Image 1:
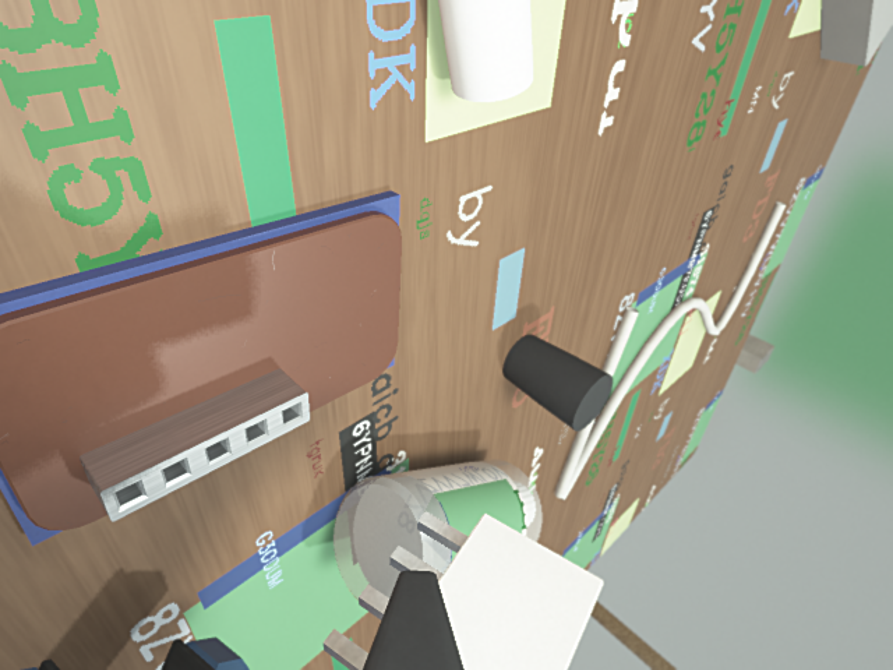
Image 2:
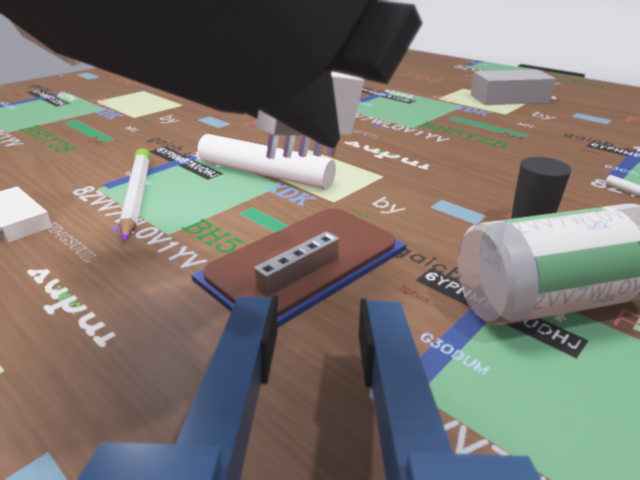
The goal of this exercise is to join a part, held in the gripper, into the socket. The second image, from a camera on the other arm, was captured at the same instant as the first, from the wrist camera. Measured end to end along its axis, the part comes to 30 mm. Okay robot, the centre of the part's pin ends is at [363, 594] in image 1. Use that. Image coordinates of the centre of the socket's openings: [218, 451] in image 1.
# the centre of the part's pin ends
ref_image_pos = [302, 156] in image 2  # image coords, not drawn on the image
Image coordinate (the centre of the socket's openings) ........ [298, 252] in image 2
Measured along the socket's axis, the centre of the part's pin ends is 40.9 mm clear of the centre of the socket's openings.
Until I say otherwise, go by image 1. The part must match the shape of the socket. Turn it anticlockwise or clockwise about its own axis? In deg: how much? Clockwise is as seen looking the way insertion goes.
Clockwise, 2°
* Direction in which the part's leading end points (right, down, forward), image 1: [-0.85, -0.38, 0.37]
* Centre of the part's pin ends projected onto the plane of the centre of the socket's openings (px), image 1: [233, 443]
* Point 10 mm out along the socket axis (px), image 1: [244, 483]
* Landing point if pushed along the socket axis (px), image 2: [303, 249]

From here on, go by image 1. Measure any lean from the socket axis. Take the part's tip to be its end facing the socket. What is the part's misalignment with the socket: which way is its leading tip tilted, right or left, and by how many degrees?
Left, 13 degrees

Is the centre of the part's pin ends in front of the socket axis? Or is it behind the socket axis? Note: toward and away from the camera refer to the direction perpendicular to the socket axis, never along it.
Behind

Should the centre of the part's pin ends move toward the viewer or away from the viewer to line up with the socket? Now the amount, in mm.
Toward, 0.8 mm
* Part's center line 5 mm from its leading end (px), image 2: [304, 143]

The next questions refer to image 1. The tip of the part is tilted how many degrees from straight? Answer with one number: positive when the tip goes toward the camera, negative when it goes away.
+6°

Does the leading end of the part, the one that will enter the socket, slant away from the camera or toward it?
toward
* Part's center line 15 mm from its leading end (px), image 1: [446, 651]
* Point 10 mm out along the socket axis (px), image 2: [298, 231]
